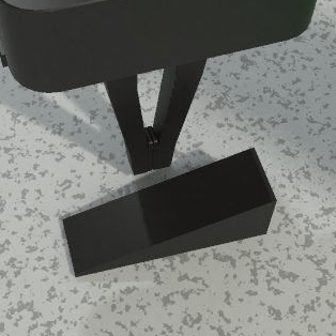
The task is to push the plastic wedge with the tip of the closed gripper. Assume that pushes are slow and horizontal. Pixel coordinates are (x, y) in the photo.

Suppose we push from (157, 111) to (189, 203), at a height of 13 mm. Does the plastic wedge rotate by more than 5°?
No.

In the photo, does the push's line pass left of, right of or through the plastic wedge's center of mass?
Through it

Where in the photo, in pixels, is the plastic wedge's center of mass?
(191, 211)

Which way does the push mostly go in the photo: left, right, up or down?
down
